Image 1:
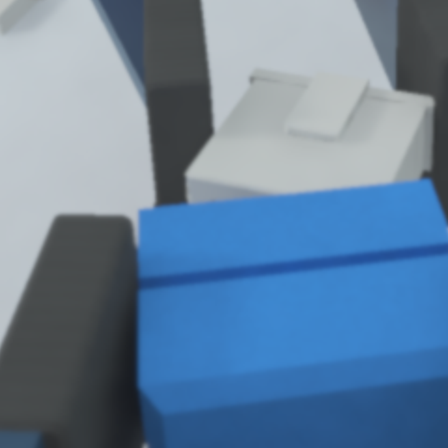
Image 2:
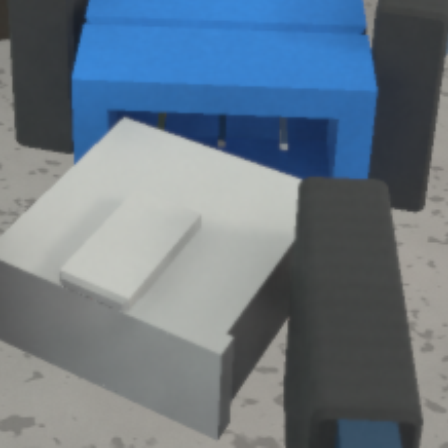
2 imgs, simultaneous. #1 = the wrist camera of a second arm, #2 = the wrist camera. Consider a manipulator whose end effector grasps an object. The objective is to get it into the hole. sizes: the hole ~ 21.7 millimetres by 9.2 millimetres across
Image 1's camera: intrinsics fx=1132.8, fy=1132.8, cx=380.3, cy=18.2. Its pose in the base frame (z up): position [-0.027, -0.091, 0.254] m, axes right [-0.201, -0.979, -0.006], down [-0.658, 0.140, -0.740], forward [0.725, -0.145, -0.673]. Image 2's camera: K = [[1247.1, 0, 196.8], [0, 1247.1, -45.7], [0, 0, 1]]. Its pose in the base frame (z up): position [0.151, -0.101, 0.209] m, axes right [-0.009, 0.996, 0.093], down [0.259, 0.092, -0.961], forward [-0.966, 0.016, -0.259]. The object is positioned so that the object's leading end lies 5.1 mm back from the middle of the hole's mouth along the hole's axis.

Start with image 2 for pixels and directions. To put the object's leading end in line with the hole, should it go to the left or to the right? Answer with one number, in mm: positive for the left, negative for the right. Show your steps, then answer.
Leading end at [223, 187], hole at [221, 153]
Gap along the axis ≈ 5.1 mm
Pushed straight in, it lands at [224, 153]
Its miss has a component of 3.2 px to the right
Scale that way ≈ 10.48 px/mm
Offset = 3.2 / 10.48 = 0.3 mm
So: 0.3

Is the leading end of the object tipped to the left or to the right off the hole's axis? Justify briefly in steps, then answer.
Leading end at [223, 187]
20 mm back along its center line: [105, 326]
If it were straight, that would be at [218, 352]
The difference has a component of 114.7 px to the left
At about 12.72 px/mm, that's 114.7 / 12.72 = 9.0 mm
Its tail end leans asin(9.0 / 20) = 27° that way, so its leading end points to the right
So: right
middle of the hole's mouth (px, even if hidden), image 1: [289, 257]
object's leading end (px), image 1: [280, 225]
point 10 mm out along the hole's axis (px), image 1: [278, 196]
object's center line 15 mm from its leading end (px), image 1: [326, 146]
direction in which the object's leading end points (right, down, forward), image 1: [-0.28, 0.46, -0.85]
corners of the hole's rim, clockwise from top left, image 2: [107, 109], [338, 118], [331, 196], [108, 187]
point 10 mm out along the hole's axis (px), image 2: [219, 223]
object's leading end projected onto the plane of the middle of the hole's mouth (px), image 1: [286, 257]
